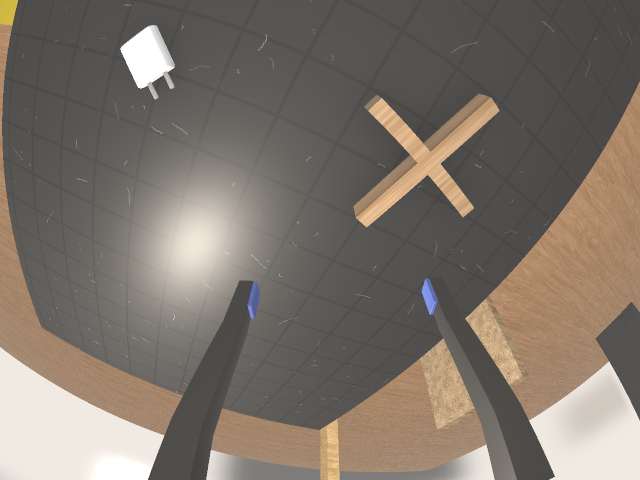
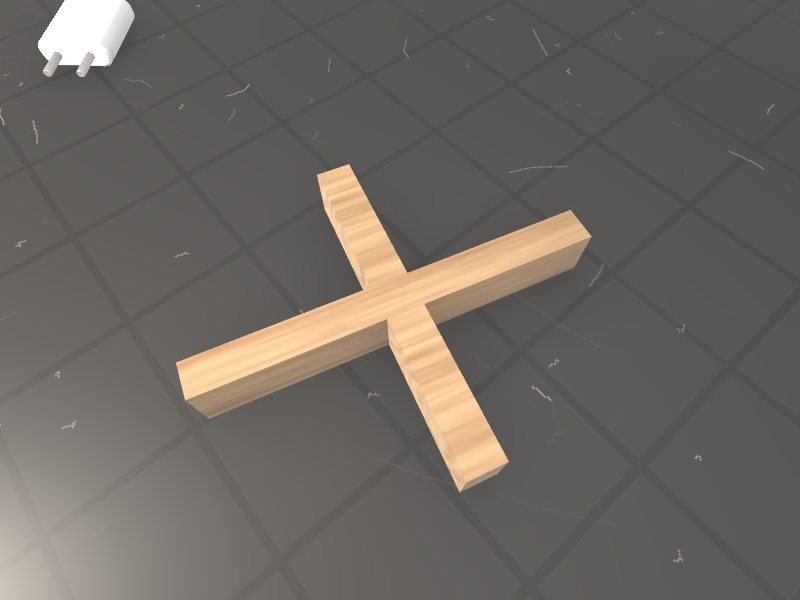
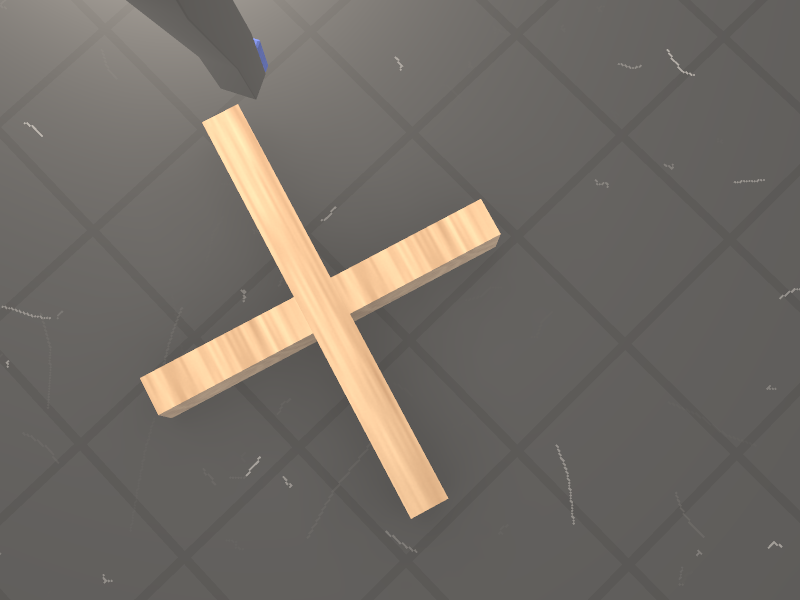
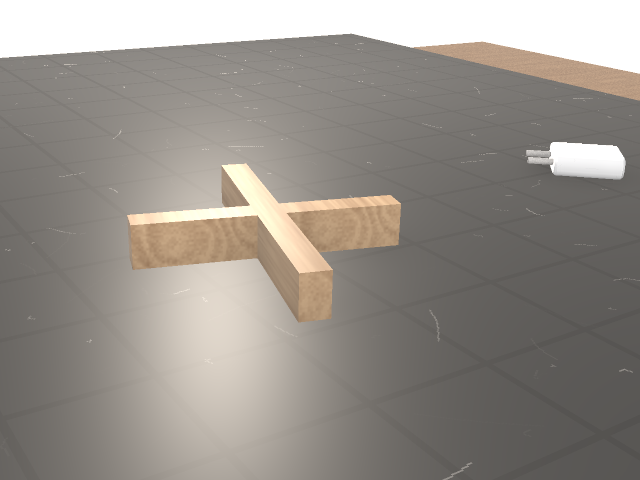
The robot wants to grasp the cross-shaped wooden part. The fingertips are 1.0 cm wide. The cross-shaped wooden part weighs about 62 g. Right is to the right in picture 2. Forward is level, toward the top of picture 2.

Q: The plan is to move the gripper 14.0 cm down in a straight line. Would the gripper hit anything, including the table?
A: Yes.
